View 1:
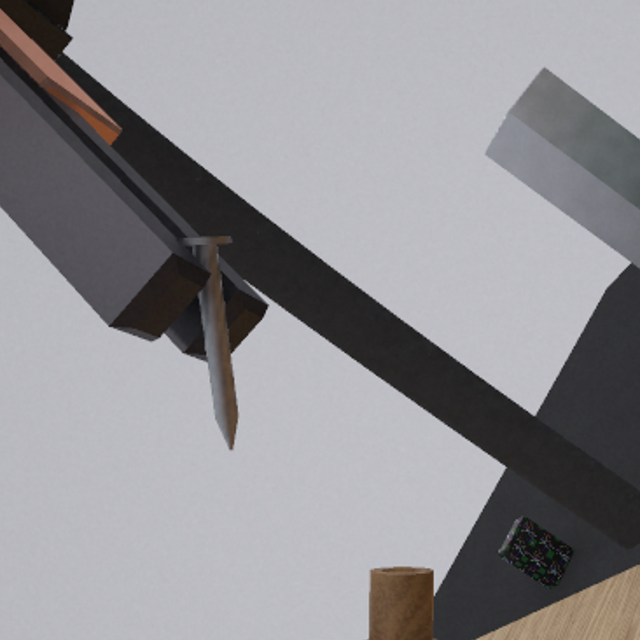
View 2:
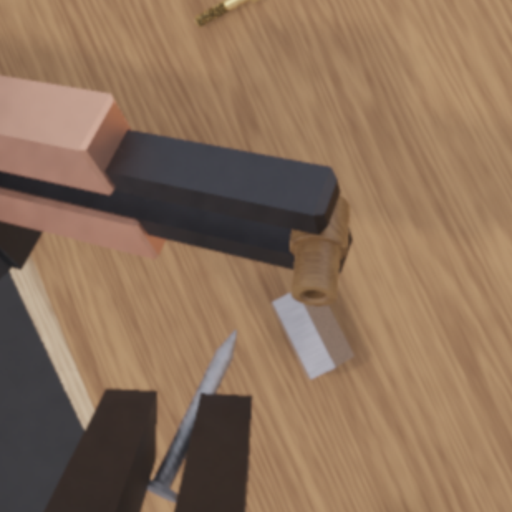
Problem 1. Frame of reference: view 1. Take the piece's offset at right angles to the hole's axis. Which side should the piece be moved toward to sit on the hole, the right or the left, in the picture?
right

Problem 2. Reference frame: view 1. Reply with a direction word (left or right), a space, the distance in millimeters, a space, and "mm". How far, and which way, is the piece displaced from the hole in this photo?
left 26 mm

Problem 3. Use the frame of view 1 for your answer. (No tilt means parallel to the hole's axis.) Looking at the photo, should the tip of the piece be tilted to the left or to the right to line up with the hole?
To the left.

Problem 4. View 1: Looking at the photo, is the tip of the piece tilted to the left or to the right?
To the right.

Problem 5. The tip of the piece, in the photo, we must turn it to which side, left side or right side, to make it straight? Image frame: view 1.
left

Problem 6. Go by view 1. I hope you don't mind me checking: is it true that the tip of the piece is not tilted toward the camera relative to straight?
Yes

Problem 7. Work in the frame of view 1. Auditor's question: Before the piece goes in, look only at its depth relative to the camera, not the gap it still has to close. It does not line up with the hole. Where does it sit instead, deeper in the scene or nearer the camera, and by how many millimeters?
Nearer the camera, 4 mm
